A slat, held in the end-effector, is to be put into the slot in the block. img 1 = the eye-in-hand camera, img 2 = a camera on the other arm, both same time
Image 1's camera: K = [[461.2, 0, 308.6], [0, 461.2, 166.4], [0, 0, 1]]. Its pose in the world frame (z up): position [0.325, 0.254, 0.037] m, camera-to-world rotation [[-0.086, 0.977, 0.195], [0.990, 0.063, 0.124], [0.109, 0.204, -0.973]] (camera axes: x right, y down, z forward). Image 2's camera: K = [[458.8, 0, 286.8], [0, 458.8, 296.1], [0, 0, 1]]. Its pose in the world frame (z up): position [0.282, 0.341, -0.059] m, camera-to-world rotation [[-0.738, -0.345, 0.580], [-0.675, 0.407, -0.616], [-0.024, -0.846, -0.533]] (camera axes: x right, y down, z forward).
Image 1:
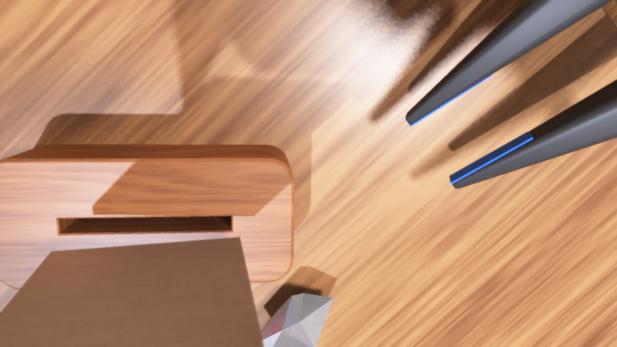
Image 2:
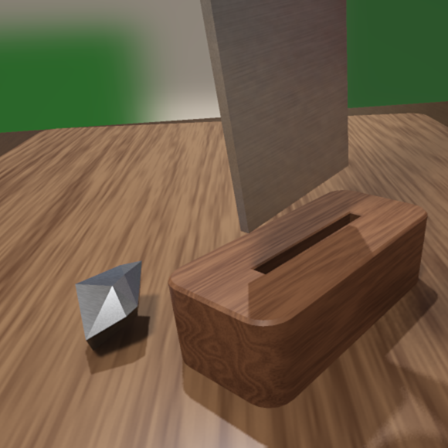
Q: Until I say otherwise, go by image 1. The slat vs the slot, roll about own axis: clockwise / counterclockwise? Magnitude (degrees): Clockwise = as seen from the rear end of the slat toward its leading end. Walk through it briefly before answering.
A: Across its leading end, its midline runs from (51, 256) to (240, 241)
Matched to the slot, that would run from (51, 254) to (240, 242)
So it's rolled about 1° counterclockwise
Final answer: counterclockwise, 1 degree
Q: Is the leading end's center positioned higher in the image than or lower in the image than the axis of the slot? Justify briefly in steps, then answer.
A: Leading end at (149, 248), slot at (146, 225)
Gap along the axis ≈ 18.6 mm
Pushed straight in, it lands at (161, 230)
Its miss has a component of 5.6 px down in the image
Scale that way ≈ 2.52 px/mm
Offset = 5.6 / 2.52 = 2.2 mm
Final answer: lower
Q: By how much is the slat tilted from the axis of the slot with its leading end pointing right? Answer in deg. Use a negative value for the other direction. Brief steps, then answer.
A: Leading end at (149, 248)
50 mm back along its center line: (126, 326)
If it were straight, that would be at (101, 328)
The difference has a component of 24.6 px right
At about 4.4 px/mm, that's 24.6 / 4.4 = 5.6 mm
Its rear end leans asin(5.6 / 50) = 6° that way, so its leading end points left
Final answer: -6
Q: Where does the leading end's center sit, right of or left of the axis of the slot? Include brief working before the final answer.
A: Leading end at (149, 248), slot at (146, 225)
Gap along the axis ≈ 18.6 mm
Pushed straight in, it lands at (161, 230)
Its miss has a component of 13.9 px right
Scale that way ≈ 2.72 px/mm
Offset = 13.9 / 2.72 = 5.1 mm
Final answer: right
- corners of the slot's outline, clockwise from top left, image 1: (57, 218), (231, 216), (231, 230), (59, 234)
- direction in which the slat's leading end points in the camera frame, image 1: [-0.22, -0.20, 0.95]
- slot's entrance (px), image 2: (313, 238)
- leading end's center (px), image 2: (300, 195)
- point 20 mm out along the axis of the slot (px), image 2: (313, 188)
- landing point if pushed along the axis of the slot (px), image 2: (300, 242)
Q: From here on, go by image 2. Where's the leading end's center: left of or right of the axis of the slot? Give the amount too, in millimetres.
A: left, 4.8 mm
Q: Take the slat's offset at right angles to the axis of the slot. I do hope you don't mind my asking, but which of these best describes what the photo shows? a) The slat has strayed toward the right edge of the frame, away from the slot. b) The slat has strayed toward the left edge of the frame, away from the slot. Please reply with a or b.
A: b
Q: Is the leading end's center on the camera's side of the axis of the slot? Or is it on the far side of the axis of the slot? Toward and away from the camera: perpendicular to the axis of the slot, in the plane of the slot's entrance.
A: camera's side
